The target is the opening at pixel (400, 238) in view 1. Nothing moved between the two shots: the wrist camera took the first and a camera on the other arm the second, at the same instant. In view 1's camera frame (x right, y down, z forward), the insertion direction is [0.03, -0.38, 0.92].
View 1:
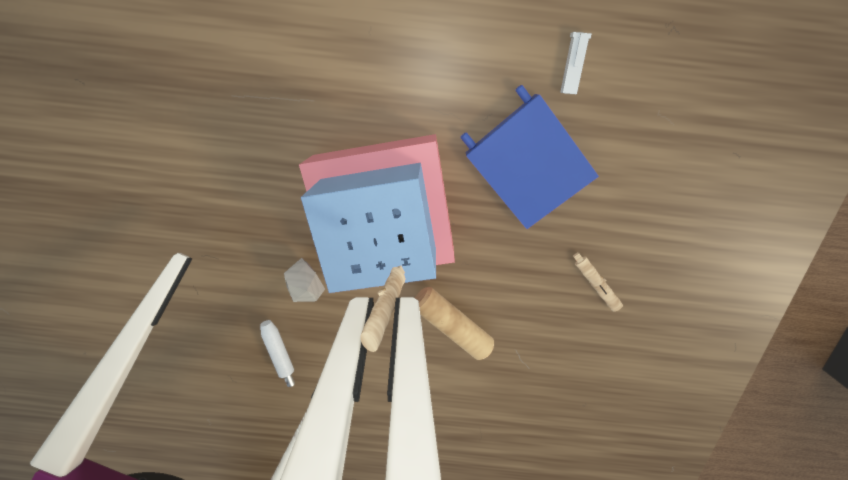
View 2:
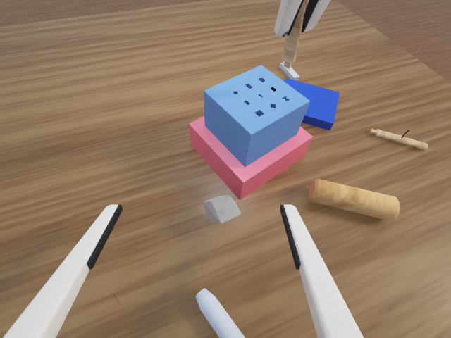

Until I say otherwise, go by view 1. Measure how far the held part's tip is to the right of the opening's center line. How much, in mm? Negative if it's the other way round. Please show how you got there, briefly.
Tip at (400, 269), opening at (400, 238)
Gap along the axis ≈ 19.8 mm
Pushed straight in, it lands at (404, 249)
Its miss has a component of 5.6 px to the right
Scale that way ≈ 2.25 px/mm
Offset = 5.6 / 2.25 = 2.5 mm
Final answer: 2.5

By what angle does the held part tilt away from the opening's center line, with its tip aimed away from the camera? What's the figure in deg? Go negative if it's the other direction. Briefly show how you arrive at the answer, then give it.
Tip at (400, 269)
30 mm back along its center line: (382, 310)
If it were straight, that would be at (393, 310)
The difference has a component of 2.7 px further from the camera
At about 2.55 px/mm, that's 2.7 / 2.55 = 1.1 mm
Its rear end leans asin(1.1 / 30) = 2° that way, so its tip points nearer to the camera
Final answer: -2

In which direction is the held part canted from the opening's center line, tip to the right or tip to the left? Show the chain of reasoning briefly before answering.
Tip at (400, 269)
30 mm back along its center line: (382, 310)
If it were straight, that would be at (393, 310)
The difference has a component of 10.2 px to the left
At about 2.99 px/mm, that's 10.2 / 2.99 = 3.4 mm
Its rear end leans asin(3.4 / 30) = 7° that way, so its tip points to the right
Final answer: Right

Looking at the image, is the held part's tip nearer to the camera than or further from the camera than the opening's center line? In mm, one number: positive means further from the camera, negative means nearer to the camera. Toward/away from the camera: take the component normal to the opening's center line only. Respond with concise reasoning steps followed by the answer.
View 1: tip at (400, 269), opening at (400, 238)
View 2: tip at (287, 66), opening at (273, 89)
Let g be the gap along the axis, d the offset away from view 1's camera, and s the offset to the right in view 1
s ≈ 2.5 mm
In view 1 it looks 12.3 mm out along the axis: 0.39 g + 0.92 d - 0.02 s = 12.3
In view 2 it looks 14.1 mm out along the axis: 0.8 g - 0.51 d + 0.31 s = 14.1
Solving: g = 19.8 mm, d = 5.0 mm
Final answer: 5.0
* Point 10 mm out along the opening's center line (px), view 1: (398, 247)
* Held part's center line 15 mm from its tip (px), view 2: (291, 42)
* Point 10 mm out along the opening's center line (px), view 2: (276, 76)
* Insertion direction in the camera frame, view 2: [-0.05, 0.56, 0.82]
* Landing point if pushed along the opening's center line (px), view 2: (279, 93)

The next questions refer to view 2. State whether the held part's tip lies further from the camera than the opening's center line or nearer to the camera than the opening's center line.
Nearer

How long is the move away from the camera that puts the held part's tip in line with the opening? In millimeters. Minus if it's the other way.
3.0
